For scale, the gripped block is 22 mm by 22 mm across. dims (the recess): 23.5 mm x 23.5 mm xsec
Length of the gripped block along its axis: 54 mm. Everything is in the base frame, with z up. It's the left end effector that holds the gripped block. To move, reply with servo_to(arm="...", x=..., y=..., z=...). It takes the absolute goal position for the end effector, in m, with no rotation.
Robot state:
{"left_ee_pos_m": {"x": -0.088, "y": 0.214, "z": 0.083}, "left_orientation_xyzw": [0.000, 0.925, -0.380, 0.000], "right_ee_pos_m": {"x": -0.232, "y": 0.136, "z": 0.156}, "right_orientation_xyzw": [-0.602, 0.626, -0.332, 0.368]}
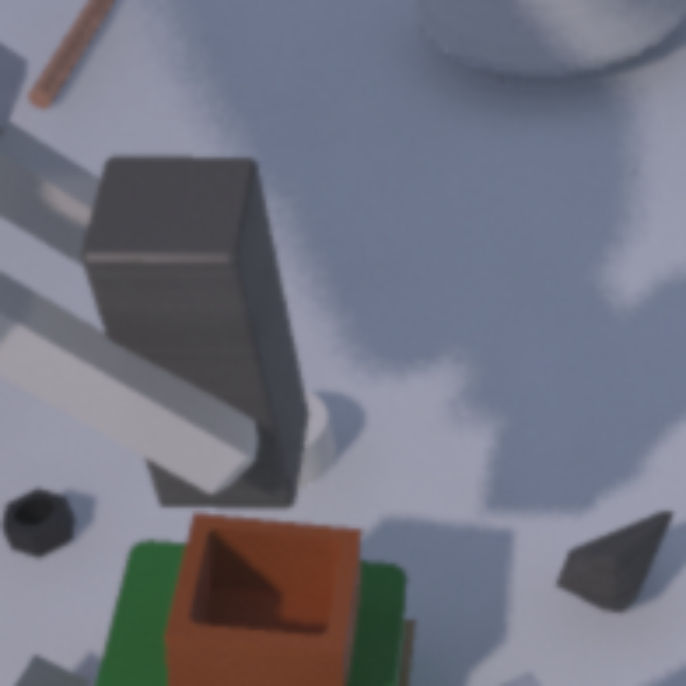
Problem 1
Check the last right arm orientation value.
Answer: [-0.602, 0.626, -0.332, 0.368]
